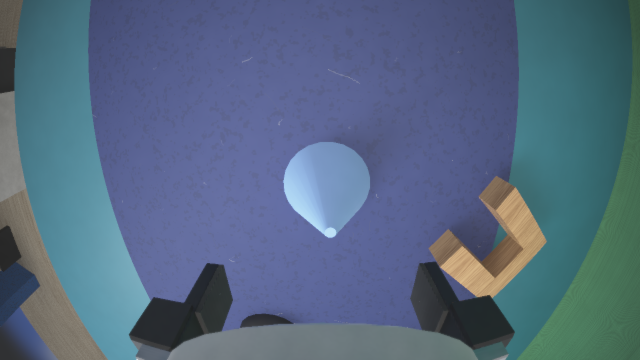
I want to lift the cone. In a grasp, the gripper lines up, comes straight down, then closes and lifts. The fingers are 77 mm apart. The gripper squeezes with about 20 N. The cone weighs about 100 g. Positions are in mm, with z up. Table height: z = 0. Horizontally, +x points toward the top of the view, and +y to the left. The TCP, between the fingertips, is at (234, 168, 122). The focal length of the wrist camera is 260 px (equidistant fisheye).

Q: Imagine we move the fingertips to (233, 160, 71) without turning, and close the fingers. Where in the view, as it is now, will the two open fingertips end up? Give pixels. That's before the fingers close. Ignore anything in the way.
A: (267, 227) and (399, 225)

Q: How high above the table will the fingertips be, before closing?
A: 71 mm

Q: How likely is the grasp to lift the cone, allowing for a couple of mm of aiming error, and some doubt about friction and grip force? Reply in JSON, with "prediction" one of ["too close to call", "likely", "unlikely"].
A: {"prediction": "likely"}

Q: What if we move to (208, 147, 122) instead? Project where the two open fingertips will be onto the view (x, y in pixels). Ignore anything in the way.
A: (284, 326) and (442, 316)

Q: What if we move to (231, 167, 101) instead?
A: (244, 260) and (403, 259)

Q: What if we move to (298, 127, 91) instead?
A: (327, 112) and (486, 120)

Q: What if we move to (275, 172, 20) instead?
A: (261, 138) and (369, 137)

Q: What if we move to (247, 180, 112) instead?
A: (205, 243) and (387, 245)

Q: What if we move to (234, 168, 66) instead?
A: (256, 221) and (385, 220)
